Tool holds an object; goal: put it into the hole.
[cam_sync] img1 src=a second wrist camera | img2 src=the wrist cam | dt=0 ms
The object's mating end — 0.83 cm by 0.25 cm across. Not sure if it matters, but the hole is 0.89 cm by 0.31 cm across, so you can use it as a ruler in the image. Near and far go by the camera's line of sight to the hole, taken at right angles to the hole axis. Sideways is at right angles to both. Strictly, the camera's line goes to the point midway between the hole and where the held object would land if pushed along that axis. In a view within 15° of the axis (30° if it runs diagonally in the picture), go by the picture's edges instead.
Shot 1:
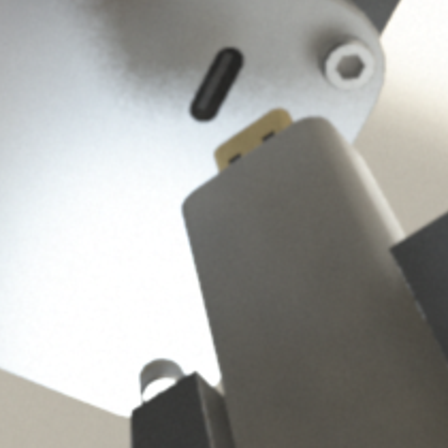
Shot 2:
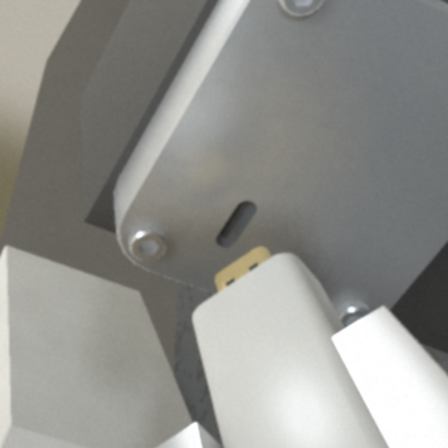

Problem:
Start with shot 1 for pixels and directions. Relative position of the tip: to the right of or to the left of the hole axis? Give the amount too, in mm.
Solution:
Right, 1.1 mm
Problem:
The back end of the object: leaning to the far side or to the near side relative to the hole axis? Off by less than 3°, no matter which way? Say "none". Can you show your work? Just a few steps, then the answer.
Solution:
Tip at (251, 135)
30 mm back along its center line: (366, 432)
If it were straight, that would be at (370, 391)
The difference has a component of 39.5 px to the far side
At about 13.92 px/mm, that's 39.5 / 13.92 = 2.8 mm
Its back end leans asin(2.8 / 30) = 5° that way, so its tip points to the near side
=> Far side
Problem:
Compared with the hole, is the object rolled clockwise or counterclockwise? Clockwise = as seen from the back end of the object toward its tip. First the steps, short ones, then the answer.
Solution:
Across its tip, its midline runs from (215, 159) to (287, 110)
Matched to the hole, that would run from (230, 169) to (272, 100)
So it's rolled about 26° clockwise
=> Clockwise
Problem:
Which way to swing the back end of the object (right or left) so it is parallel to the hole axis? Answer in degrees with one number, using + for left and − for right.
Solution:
-2
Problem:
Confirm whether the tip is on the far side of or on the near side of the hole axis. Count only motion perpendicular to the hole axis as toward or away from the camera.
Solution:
Far side
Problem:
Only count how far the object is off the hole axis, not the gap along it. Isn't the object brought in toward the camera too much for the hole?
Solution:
No
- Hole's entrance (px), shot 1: (216, 85)
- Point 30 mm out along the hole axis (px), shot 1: (303, 284)
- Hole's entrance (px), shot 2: (236, 224)
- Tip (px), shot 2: (241, 265)
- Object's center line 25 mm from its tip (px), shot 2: (305, 427)
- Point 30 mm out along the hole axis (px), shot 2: (303, 413)
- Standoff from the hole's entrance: 9.0 mm
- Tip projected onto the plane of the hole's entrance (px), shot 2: (226, 221)
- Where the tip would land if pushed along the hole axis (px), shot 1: (230, 89)
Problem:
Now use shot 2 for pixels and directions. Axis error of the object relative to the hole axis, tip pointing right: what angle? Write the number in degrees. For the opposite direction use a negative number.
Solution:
-2
